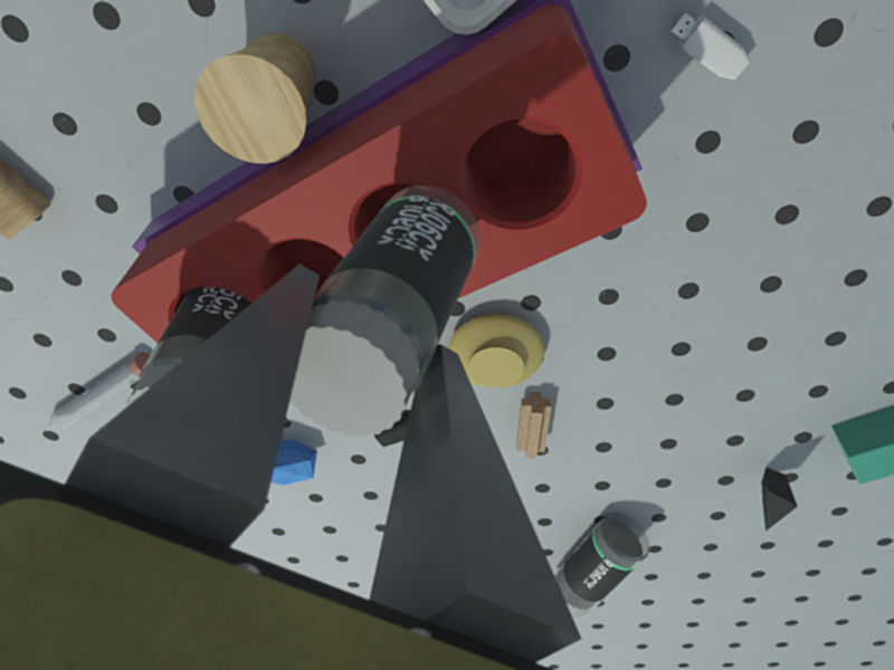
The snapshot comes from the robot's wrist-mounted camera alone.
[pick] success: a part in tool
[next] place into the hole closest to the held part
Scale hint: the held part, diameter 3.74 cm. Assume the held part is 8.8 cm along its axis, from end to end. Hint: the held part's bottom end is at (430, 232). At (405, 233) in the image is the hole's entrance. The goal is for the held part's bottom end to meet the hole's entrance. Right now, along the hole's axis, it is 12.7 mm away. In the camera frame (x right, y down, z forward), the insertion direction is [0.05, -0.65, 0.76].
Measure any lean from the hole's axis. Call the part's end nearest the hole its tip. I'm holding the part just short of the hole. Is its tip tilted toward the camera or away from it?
Away from the camera.

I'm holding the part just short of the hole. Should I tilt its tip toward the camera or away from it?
Toward the camera.

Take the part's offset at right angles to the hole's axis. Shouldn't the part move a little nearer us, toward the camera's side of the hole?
No

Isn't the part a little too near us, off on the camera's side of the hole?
Yes

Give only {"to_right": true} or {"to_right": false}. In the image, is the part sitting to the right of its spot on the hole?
{"to_right": true}

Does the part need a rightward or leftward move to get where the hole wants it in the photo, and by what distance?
Leftward, 9.3 mm

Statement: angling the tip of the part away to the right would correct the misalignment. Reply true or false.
false
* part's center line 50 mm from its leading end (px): (387, 305)
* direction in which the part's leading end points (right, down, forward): [0.24, -0.56, 0.79]
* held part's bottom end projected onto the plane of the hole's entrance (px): (433, 214)
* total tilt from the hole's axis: 12°
